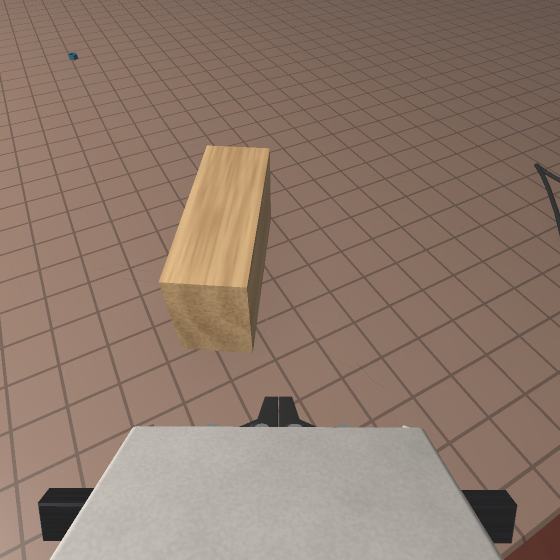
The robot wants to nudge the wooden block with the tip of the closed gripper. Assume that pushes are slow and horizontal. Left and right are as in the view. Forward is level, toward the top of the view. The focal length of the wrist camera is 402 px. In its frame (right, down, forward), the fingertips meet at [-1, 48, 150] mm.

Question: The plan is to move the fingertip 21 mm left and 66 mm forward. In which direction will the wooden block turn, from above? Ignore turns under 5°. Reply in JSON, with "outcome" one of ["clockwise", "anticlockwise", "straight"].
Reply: {"outcome": "straight"}
